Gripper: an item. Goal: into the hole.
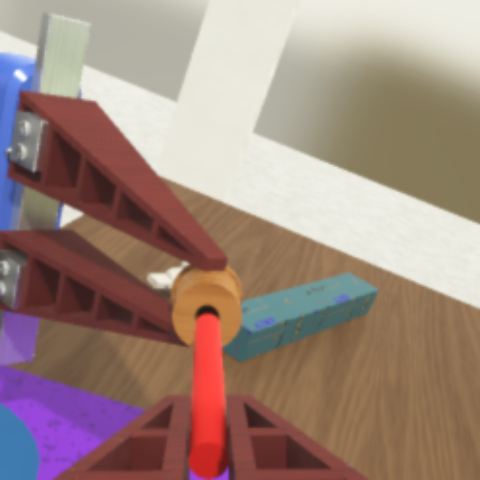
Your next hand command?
It's lined up and straight, so slide it straight in.

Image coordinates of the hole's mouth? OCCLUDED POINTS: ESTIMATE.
[207, 317]

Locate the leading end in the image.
[207, 326]

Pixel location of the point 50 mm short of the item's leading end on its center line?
[208, 400]

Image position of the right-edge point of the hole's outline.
[219, 316]

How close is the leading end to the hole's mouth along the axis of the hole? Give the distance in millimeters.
8.7 mm

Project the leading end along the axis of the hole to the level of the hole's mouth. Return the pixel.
[207, 317]
